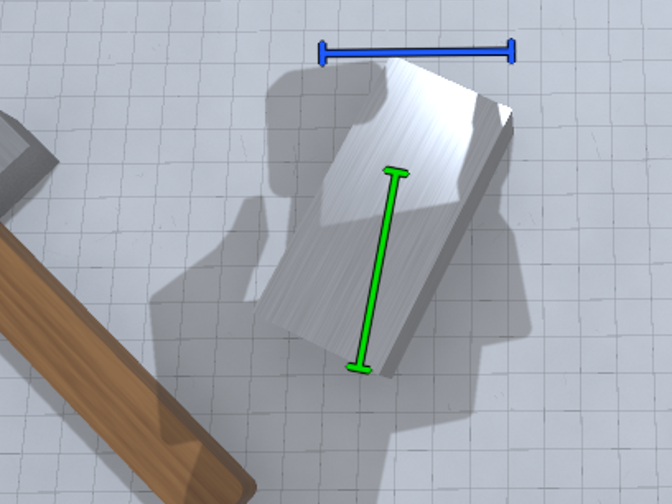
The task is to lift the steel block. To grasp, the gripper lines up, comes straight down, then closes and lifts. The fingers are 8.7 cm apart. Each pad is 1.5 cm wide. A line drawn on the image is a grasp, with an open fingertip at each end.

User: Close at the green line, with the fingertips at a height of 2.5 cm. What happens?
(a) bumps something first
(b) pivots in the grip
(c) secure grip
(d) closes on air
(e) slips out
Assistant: a
